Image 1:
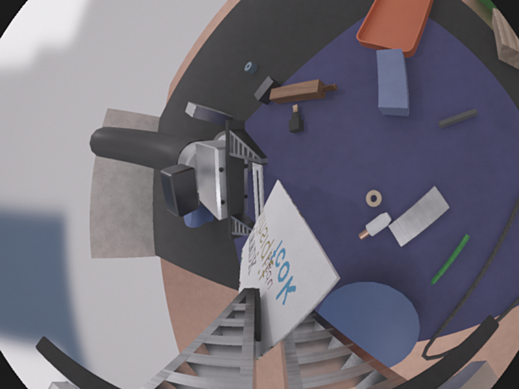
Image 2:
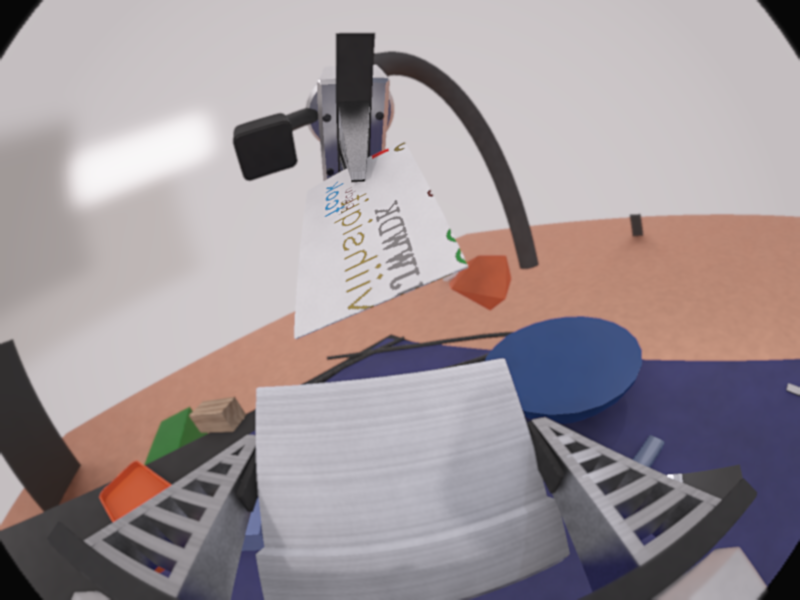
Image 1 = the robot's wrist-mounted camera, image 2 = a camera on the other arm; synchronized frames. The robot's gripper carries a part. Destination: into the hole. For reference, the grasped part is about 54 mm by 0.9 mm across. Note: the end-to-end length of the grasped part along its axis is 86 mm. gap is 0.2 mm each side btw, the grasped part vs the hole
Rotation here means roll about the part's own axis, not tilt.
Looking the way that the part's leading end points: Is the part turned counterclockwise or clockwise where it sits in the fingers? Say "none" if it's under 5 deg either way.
clockwise

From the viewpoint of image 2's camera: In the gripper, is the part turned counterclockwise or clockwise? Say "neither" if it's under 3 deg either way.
counterclockwise

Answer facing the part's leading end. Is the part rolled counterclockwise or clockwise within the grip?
counterclockwise

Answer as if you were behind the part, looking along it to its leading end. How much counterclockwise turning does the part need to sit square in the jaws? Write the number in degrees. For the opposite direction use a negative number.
27.9
